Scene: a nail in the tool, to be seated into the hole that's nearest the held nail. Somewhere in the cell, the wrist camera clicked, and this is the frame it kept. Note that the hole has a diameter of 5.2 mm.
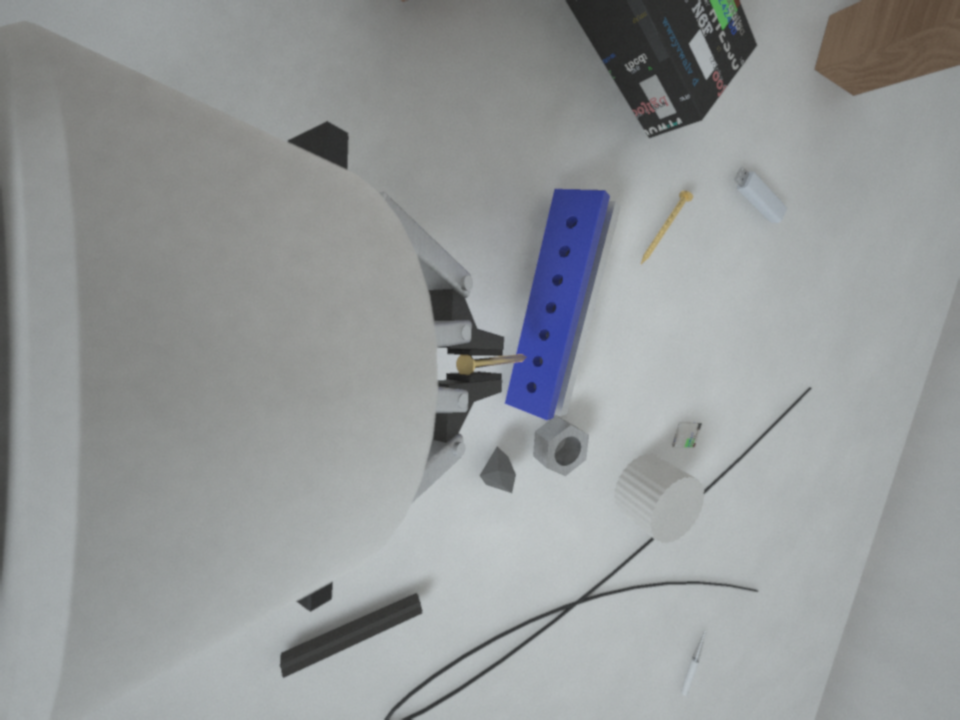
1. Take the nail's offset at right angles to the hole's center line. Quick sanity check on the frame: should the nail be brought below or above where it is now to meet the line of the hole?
Below
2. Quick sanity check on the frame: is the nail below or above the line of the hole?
Above
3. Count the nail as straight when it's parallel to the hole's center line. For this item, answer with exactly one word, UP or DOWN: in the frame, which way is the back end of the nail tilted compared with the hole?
DOWN
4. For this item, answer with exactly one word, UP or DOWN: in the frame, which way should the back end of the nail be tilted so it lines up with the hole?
UP
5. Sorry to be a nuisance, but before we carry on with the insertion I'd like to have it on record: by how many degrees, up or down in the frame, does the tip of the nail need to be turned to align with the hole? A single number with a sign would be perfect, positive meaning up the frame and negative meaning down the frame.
-2°
